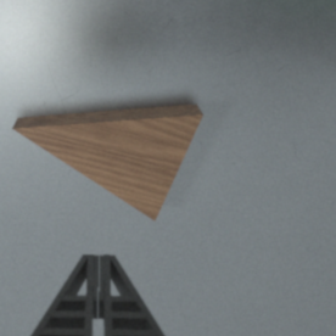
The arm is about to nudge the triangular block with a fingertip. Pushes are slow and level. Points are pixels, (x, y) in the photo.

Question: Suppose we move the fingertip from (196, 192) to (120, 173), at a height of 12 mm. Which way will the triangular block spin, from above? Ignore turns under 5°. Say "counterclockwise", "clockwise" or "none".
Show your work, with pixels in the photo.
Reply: In the photo, it goes mostly left.
The center of mass is at (123, 151).
The push's line passes below the center of mass.
Pushing left, below the center of mass, turns it clockwise.
Answer: clockwise
